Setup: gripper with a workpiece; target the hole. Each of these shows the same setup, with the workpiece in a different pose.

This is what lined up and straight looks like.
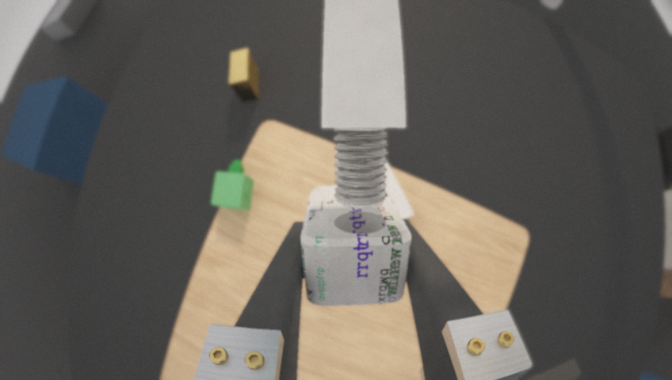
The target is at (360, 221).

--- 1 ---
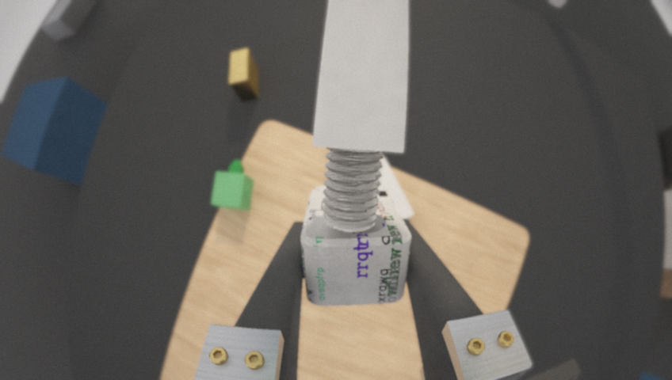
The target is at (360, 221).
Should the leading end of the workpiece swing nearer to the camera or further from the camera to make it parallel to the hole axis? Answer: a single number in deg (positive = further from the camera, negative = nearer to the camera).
0
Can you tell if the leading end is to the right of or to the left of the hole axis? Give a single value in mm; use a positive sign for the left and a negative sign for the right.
3.4
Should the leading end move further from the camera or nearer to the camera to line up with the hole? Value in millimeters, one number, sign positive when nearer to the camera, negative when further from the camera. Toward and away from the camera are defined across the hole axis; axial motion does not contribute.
-6.3

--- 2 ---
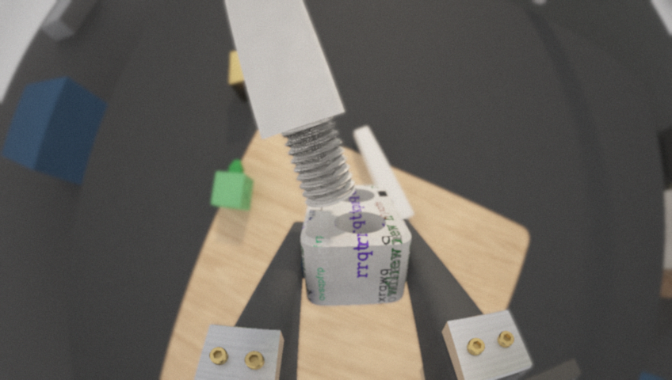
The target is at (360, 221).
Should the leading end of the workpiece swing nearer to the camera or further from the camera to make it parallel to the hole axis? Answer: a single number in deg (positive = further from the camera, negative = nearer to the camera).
-1
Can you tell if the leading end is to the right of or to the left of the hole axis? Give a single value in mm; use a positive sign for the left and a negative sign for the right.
8.8
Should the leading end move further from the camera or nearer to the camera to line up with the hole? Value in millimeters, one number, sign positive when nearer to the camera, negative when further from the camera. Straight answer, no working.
-2.5

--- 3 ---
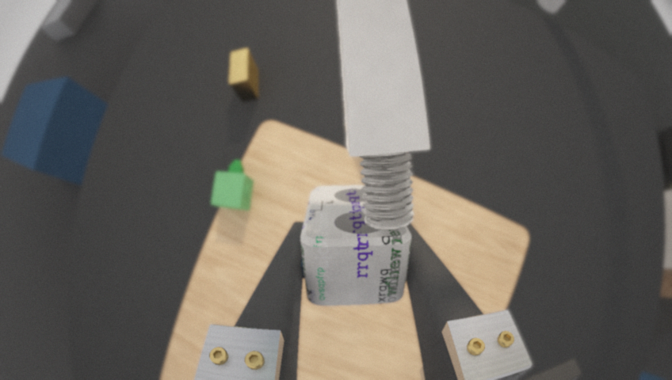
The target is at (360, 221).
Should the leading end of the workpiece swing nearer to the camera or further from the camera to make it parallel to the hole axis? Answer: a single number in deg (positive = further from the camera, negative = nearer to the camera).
2
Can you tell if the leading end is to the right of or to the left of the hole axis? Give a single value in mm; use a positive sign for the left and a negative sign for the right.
-9.1

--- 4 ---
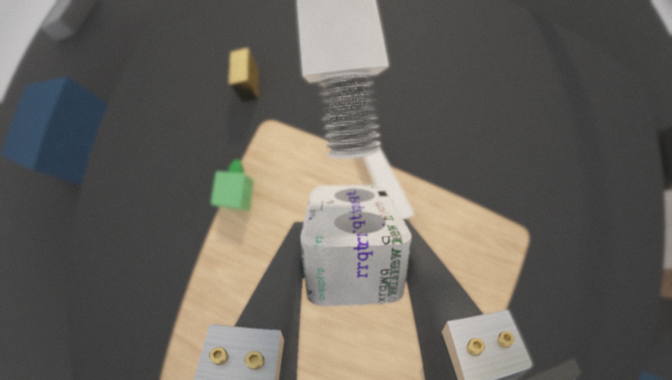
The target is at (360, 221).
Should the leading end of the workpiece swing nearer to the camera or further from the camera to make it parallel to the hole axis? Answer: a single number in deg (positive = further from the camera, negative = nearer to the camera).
1
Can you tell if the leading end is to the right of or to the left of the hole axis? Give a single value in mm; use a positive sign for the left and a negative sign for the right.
1.9
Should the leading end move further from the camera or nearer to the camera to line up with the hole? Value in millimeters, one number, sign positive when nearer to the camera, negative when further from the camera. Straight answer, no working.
-0.2
